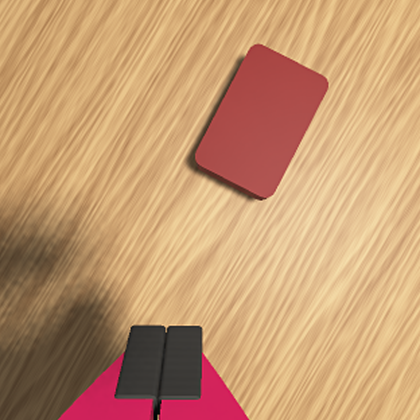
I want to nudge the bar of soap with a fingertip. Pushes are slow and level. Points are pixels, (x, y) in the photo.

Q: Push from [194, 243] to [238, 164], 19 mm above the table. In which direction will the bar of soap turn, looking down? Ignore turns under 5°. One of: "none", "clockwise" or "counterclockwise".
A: none

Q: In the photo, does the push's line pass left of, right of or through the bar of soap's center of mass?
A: Through it

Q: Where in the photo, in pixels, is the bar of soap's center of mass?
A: [259, 124]
